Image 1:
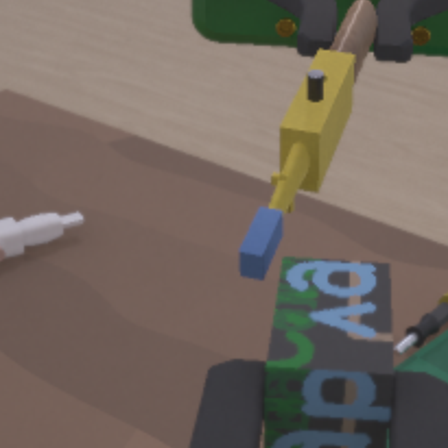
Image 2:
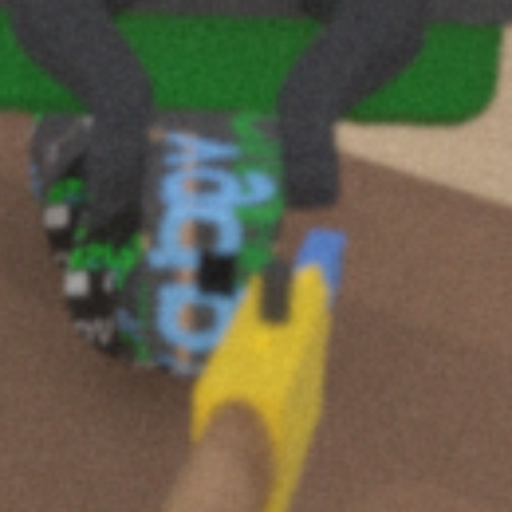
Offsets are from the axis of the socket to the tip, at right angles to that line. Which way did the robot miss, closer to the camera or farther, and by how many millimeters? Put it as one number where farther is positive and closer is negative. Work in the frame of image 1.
-2.9 mm
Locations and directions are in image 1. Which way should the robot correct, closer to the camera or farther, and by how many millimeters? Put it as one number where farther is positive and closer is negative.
+2.9 mm
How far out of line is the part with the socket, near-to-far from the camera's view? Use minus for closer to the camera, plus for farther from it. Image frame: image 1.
-2.9 mm
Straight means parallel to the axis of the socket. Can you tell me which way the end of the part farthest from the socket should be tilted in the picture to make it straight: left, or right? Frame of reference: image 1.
Left
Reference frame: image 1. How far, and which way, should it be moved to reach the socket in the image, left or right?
10.3 mm right
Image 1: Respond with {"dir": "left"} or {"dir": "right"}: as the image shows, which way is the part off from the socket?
{"dir": "left"}
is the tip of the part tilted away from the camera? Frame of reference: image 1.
yes
